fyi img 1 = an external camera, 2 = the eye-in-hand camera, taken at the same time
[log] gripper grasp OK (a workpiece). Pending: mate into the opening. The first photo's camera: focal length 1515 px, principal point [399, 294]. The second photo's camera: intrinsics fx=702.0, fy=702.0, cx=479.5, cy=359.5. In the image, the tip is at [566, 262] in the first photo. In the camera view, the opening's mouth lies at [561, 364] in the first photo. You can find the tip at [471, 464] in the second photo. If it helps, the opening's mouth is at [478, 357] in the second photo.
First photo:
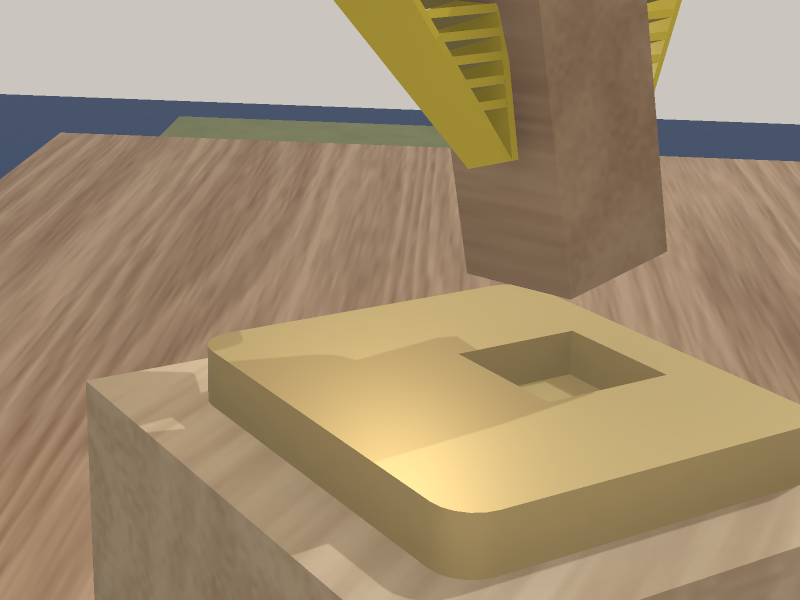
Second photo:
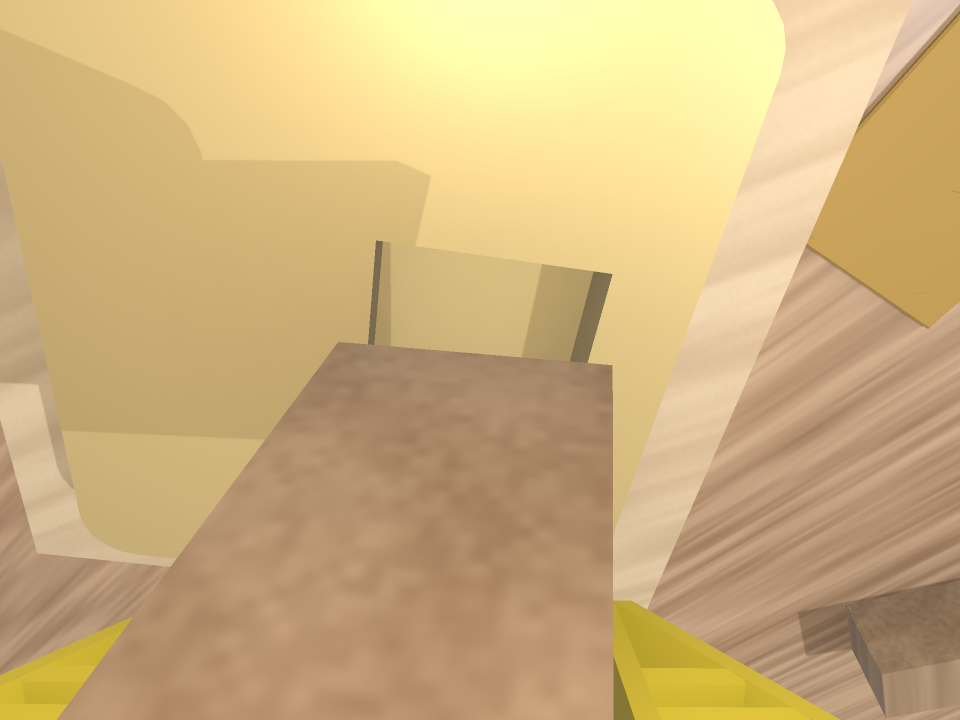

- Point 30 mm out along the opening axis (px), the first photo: [570, 223]
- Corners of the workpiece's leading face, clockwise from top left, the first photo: [467, 273], [562, 230], [667, 251], [571, 300]
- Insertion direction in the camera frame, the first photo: [-0.03, 0.95, 0.31]
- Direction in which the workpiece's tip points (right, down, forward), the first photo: [0.14, 0.92, 0.36]
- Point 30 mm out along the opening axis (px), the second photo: [476, 515]
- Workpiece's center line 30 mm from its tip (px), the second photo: [402, 705]
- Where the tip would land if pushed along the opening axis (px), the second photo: [473, 358]
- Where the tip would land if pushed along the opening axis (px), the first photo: [559, 365]
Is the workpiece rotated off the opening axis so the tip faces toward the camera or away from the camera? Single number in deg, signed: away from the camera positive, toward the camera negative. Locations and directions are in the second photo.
4
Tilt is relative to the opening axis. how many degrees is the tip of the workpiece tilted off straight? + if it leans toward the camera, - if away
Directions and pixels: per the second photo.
-4°
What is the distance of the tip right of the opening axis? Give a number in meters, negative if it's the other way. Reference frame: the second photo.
-0.0006
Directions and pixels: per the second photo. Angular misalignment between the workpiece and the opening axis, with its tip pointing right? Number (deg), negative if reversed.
9
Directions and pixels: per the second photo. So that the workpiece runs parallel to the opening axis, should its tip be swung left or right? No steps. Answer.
Left
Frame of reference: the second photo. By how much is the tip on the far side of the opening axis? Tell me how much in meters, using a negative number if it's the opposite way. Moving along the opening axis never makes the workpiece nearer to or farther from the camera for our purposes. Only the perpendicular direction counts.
0.0002
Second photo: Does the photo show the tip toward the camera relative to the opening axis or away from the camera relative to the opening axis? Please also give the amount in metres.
Away, 0.0002 m
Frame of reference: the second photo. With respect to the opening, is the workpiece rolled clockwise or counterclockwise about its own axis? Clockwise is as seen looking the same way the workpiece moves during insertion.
Counterclockwise
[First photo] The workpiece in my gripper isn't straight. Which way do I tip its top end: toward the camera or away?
Away from the camera.
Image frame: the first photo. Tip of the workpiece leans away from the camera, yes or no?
Yes
